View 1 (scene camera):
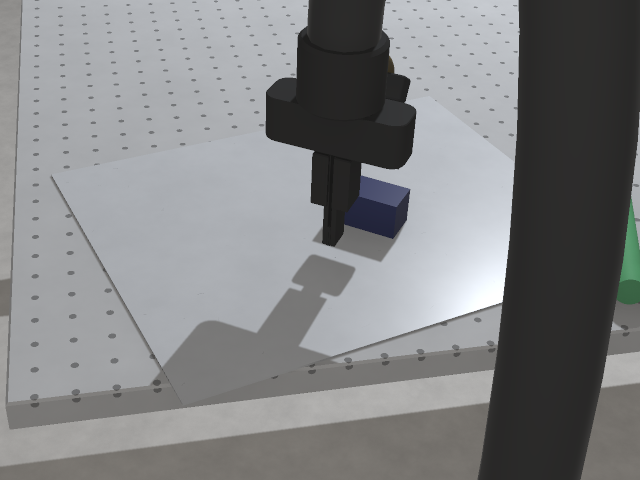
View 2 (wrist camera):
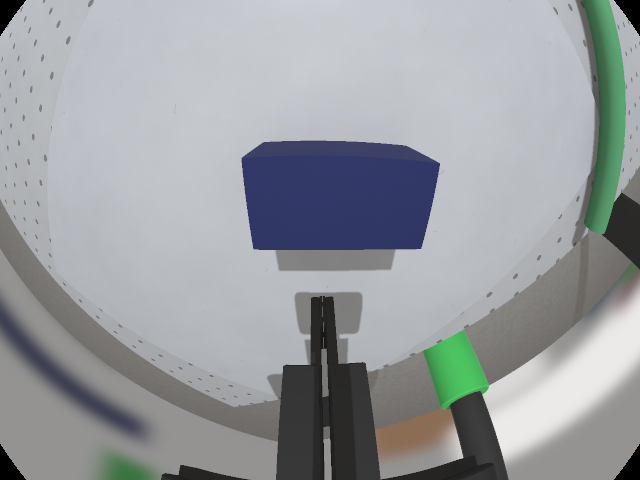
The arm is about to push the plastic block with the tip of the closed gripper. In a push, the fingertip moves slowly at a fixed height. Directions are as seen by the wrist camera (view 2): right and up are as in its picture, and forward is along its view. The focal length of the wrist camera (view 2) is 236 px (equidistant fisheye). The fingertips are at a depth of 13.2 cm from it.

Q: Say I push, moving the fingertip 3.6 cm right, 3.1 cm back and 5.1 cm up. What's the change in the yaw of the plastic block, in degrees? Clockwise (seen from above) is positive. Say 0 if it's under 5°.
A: -27
